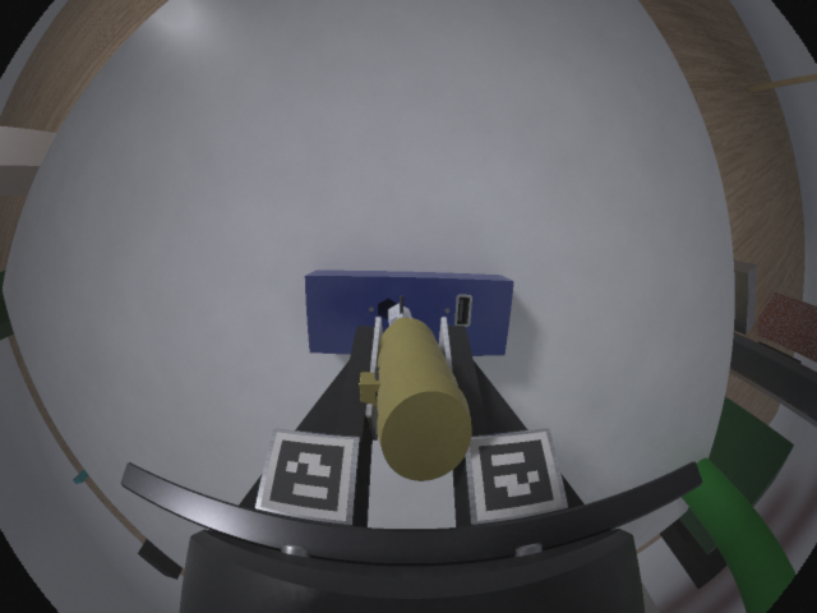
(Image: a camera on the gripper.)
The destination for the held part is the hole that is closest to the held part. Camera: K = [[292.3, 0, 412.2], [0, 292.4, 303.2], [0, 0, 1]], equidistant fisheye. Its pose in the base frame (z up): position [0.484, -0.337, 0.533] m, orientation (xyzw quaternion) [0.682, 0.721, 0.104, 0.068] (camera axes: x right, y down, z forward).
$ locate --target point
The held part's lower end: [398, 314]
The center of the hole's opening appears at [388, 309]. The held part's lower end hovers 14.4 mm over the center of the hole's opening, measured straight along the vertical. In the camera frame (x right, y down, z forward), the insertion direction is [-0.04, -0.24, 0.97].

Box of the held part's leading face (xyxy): [389, 304, 408, 324]
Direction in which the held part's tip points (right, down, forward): [-0.11, -0.25, 0.96]
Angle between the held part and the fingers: 27.1°
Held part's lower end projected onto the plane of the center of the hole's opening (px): [398, 304]

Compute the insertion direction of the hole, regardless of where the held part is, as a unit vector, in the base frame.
[0.00, 0.00, -1.00]

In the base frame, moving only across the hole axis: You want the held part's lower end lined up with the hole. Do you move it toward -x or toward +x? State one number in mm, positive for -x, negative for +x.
-2

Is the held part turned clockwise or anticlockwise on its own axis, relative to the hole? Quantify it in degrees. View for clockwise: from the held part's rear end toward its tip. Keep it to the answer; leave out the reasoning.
Anticlockwise, 1.9°

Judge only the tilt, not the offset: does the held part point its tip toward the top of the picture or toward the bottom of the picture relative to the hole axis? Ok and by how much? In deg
Up, 0.3°

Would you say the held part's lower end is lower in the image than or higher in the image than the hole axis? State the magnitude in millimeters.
Higher, 2 mm

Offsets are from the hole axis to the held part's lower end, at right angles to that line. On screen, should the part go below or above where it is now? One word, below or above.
below

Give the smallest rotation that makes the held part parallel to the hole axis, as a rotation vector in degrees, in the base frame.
[4, 0, 0]

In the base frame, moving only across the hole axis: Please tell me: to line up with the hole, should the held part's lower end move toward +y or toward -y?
-y

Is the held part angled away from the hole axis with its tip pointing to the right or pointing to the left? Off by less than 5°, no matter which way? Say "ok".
ok

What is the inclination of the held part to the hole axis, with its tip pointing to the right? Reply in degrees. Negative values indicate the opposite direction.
-3.5
